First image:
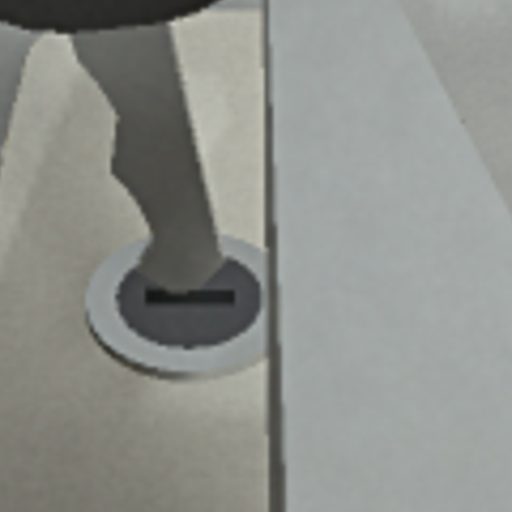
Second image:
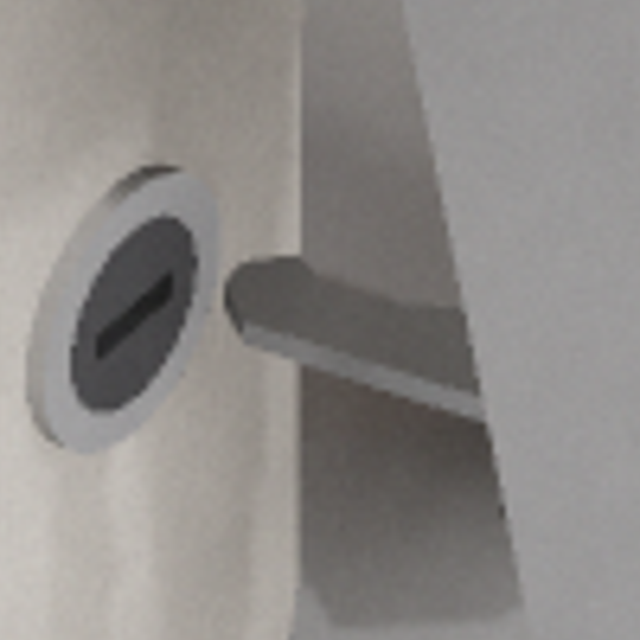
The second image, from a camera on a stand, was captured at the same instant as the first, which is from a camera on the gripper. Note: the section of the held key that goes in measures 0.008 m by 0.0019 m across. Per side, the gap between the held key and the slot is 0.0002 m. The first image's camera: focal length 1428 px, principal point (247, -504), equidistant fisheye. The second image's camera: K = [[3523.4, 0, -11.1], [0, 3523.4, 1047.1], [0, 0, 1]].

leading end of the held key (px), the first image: (185, 284)
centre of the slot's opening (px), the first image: (189, 297)
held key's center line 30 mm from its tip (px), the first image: (116, 15)
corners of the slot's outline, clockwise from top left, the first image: (146, 288), (233, 290), (233, 306), (144, 304)
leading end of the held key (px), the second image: (231, 284)
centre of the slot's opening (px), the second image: (134, 315)
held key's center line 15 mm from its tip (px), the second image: (442, 351)
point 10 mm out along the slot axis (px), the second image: (255, 371)
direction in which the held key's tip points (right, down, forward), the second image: [-0.87, -0.36, 0.35]
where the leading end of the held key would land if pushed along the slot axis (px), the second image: (131, 240)
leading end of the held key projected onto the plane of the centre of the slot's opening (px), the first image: (187, 343)
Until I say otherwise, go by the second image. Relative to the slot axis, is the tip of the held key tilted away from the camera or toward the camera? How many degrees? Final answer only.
toward, 6.9 deg
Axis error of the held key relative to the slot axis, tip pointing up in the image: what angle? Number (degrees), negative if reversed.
-6.1
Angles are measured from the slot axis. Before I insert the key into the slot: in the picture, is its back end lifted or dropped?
Lifted
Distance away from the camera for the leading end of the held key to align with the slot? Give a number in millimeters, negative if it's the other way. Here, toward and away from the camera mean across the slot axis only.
+4
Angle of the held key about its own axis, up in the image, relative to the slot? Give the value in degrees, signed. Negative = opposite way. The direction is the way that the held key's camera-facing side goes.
0.0
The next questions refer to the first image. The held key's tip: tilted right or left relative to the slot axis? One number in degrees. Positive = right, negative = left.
+9.1
